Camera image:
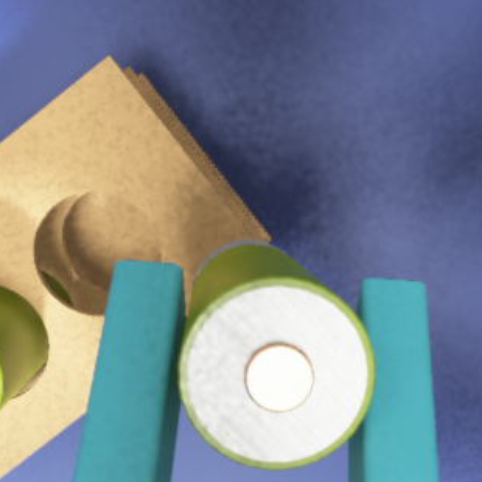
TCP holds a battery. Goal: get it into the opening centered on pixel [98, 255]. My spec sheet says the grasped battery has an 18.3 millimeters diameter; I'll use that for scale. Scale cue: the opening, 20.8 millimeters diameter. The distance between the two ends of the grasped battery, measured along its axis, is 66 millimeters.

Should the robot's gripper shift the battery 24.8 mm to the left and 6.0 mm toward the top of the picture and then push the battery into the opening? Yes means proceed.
No. Swing the battery's rear end 3 deg to the left and 3 deg toward the bottom of the picture, pivoting on its tip. Then make that move, and push it straight in.
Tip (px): (249, 296)
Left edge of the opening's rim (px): (33, 256)
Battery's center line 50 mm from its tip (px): (268, 348)
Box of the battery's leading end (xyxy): [192, 239, 305, 351]
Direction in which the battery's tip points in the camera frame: [-0.16, -0.20, 0.97]
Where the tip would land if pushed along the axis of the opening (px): (249, 288)
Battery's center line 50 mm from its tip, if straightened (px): (244, 375)
